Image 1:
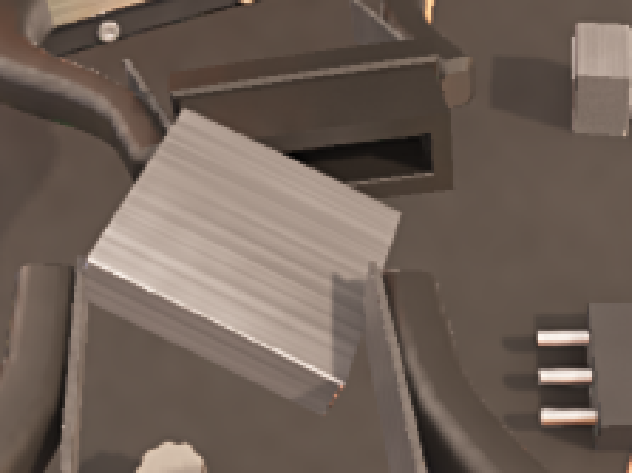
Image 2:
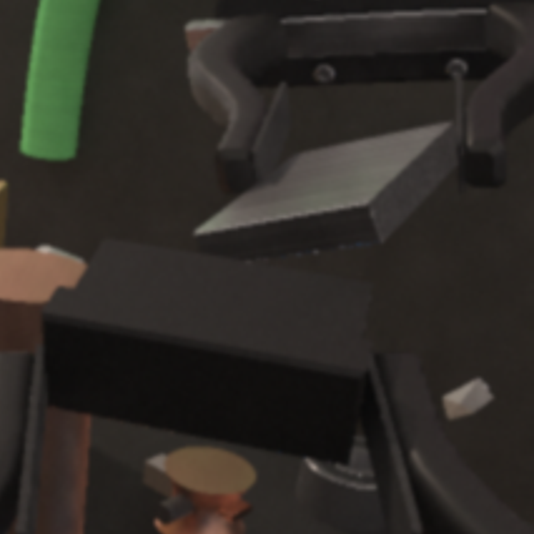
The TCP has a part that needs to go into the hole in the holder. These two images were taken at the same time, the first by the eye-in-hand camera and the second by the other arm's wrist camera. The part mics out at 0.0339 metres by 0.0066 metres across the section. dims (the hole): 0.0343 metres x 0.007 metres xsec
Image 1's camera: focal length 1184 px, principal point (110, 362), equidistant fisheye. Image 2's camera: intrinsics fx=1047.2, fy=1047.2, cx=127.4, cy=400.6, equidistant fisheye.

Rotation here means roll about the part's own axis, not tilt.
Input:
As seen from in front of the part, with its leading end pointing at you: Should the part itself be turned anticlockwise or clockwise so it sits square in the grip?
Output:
Clockwise
